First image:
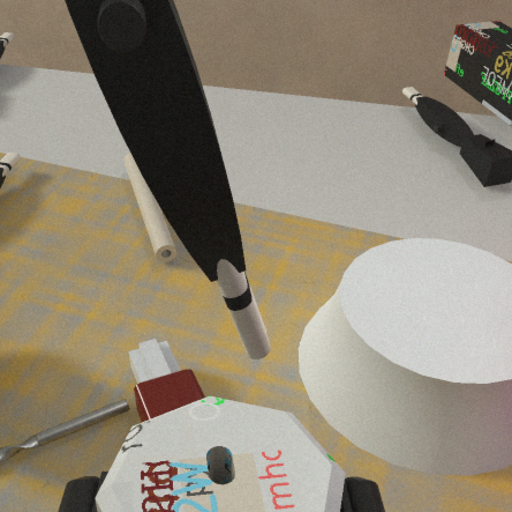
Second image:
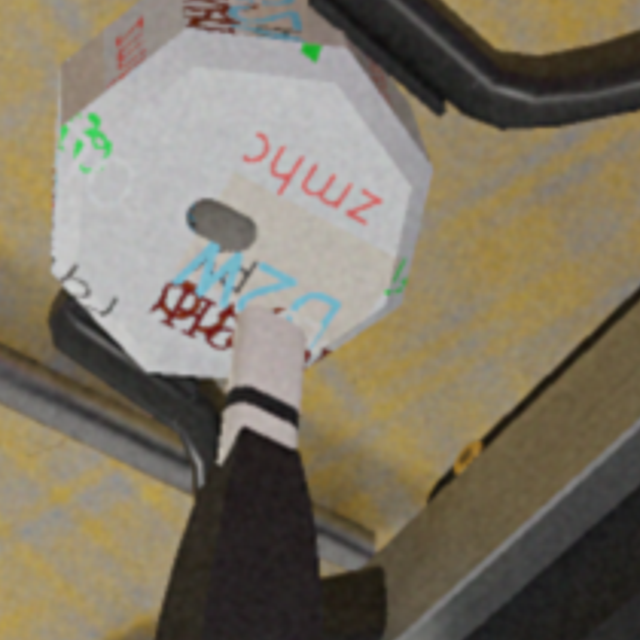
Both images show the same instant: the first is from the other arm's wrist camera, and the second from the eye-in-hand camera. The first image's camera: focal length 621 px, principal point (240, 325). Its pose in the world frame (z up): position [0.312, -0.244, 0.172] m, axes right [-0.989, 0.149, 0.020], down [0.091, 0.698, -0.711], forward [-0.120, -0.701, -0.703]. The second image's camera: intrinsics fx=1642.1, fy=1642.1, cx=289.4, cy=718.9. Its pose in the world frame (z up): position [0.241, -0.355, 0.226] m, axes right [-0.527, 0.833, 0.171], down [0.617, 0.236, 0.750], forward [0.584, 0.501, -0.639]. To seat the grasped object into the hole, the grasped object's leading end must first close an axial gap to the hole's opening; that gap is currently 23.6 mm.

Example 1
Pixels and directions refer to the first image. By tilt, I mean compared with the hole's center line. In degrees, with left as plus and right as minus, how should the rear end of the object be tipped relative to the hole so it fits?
-19°
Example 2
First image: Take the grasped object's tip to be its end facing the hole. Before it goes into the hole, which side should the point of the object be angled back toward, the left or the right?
It should be angled back toward the left.
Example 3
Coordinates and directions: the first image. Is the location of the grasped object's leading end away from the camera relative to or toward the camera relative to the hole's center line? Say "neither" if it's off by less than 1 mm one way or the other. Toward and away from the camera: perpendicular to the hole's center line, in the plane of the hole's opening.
neither
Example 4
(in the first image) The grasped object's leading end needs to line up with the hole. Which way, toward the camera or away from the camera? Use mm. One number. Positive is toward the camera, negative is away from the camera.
+0.4
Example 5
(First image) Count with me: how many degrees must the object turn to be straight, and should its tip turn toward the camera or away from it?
4 degrees, toward the camera.
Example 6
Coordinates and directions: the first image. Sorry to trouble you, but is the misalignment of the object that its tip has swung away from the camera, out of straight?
Yes
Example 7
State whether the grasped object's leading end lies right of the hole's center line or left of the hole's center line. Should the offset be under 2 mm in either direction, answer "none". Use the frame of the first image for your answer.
right
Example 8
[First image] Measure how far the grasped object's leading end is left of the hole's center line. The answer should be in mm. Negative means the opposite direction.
-4.1
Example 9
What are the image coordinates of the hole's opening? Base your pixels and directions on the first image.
(220, 464)
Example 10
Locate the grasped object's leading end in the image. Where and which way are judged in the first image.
(257, 342)
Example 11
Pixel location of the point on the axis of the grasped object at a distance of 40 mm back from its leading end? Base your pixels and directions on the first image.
(127, 12)
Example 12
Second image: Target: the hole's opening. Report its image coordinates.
(222, 225)
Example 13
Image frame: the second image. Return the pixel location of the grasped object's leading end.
(271, 326)
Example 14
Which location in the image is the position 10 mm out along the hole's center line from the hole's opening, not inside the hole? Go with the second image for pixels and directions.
(230, 279)
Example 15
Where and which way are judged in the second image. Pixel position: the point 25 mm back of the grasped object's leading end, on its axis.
(244, 581)
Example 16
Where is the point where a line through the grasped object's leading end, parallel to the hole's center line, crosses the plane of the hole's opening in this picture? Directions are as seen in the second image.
(248, 191)
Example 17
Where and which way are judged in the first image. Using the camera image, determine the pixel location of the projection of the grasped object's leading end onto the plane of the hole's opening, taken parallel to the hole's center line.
(248, 464)
